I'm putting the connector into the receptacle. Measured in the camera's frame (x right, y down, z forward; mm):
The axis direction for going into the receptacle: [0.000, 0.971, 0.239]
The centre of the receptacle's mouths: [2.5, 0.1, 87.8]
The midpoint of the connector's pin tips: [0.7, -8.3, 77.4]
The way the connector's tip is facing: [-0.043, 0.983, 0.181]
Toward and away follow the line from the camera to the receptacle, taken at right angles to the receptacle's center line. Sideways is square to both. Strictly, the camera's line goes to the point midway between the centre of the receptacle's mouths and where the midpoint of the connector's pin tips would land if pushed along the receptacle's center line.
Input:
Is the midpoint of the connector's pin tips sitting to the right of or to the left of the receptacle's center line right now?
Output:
left

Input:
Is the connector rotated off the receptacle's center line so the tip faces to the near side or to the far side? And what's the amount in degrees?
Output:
3 degrees to the near side

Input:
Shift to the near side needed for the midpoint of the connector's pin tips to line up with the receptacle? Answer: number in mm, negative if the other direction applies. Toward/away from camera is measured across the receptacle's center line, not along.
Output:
-8.2

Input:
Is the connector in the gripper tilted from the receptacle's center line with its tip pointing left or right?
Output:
left
